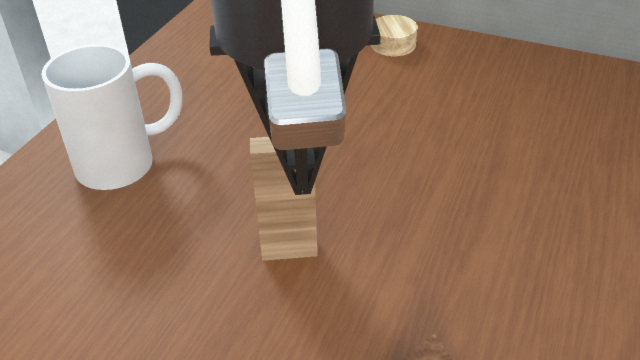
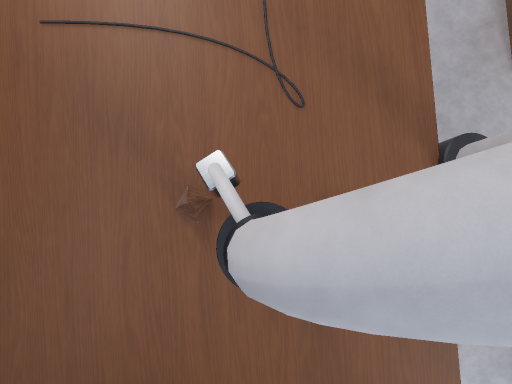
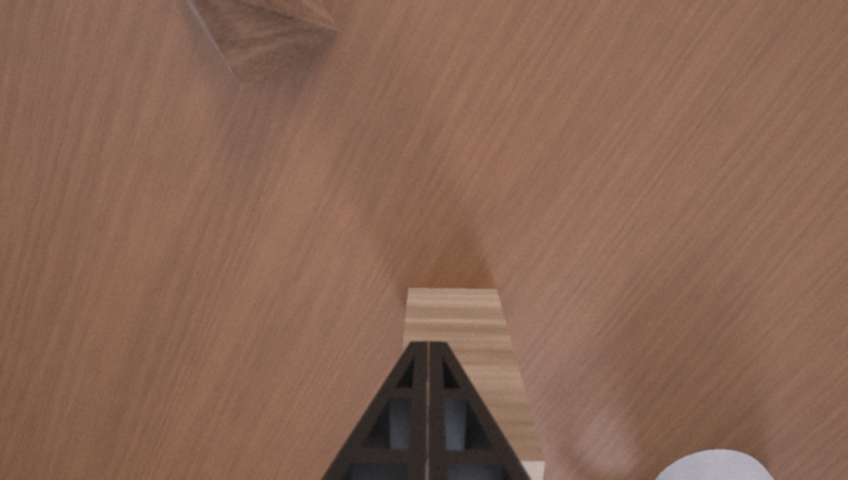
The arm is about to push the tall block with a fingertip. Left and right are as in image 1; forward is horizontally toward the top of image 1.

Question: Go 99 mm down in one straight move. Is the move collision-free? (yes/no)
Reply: no
